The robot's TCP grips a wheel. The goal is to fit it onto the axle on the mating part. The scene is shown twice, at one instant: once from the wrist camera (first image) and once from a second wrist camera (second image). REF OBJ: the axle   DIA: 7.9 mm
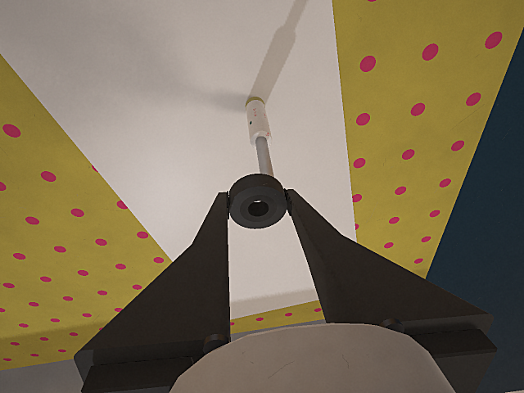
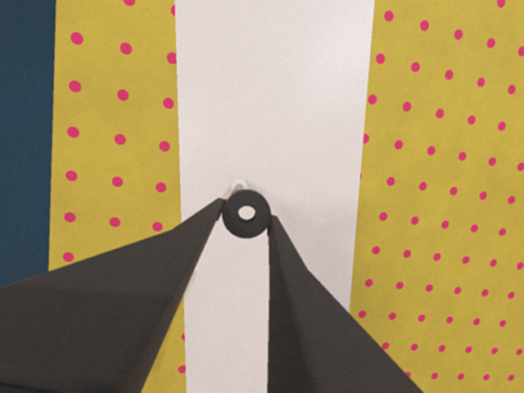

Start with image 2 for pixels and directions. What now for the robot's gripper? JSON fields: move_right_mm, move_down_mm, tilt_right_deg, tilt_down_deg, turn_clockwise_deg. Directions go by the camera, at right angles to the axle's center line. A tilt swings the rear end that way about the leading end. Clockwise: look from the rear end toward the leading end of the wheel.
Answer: {"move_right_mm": -5.7, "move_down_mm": -9.9, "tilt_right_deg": 1, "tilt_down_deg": -1, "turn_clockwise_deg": 0}
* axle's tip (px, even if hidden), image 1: (271, 202)
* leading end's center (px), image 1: (256, 194)
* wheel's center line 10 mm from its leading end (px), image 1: (258, 208)
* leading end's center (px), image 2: (246, 211)
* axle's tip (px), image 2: (237, 195)
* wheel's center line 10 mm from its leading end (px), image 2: (246, 214)
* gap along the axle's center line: 1.5 mm
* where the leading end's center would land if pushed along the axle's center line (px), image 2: (246, 210)
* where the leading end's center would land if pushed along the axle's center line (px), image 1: (256, 192)
